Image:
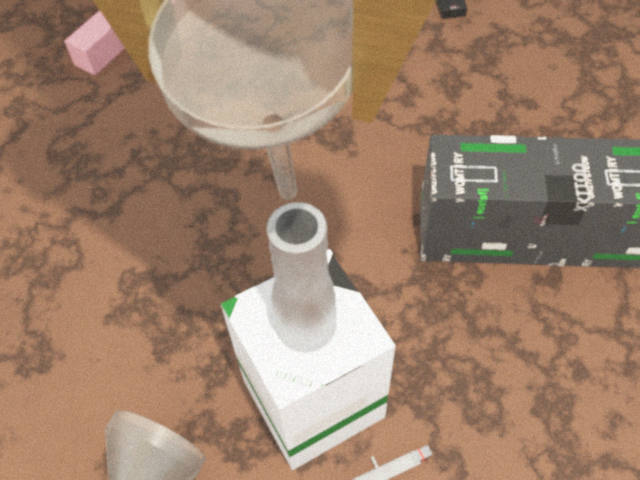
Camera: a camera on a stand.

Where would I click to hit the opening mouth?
[296, 226]
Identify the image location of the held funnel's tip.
[288, 191]
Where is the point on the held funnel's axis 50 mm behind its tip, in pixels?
[272, 120]
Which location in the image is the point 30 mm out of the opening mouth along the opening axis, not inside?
[292, 178]
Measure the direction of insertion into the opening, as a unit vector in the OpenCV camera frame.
[0.03, 0.53, 0.85]
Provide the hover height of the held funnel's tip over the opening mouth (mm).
11.4 mm
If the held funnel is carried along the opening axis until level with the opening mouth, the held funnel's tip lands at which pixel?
[290, 209]
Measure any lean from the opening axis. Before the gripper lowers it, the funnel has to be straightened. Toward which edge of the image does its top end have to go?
Right
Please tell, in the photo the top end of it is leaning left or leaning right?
left
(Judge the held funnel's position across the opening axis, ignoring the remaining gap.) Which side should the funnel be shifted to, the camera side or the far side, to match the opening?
The camera side, 8.0 mm.
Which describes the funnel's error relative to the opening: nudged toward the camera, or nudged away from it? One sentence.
It's nudged away from the camera.
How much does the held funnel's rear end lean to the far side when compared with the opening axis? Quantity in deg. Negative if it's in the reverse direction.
-10
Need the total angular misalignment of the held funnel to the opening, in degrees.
10 degrees
